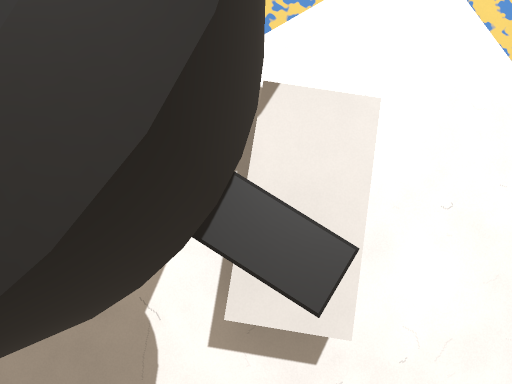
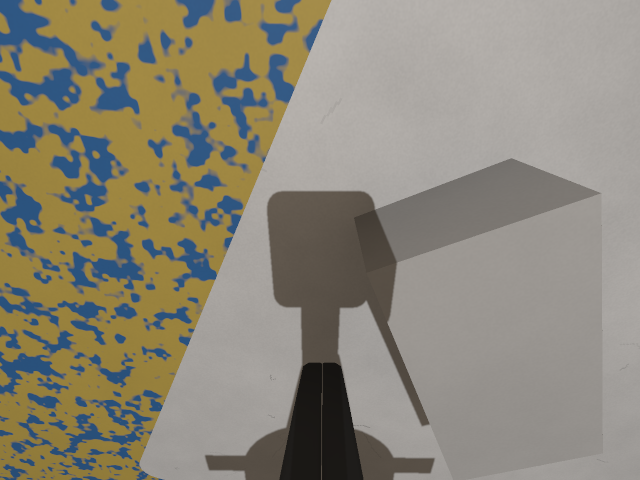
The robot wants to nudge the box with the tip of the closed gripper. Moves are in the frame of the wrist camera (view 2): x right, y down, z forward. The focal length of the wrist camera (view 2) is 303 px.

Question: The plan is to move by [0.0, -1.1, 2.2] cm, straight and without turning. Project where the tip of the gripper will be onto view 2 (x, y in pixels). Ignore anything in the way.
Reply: [322, 322]

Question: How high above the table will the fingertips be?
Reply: -1.5 cm

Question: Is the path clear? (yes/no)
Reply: no
